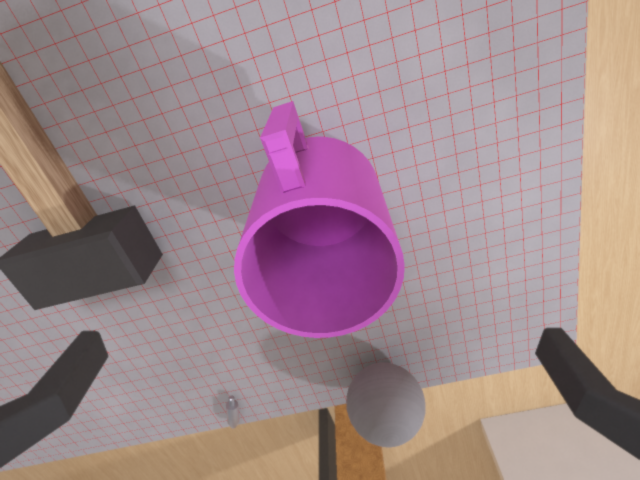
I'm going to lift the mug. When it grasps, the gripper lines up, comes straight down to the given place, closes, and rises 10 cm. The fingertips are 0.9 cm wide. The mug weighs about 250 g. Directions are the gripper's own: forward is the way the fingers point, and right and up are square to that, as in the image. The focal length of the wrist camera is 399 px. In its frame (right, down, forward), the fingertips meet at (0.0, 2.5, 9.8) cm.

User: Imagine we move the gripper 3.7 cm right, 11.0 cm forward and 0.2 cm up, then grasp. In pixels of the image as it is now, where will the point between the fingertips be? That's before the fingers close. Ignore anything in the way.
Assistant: (396, 173)

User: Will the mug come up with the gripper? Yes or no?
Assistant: No
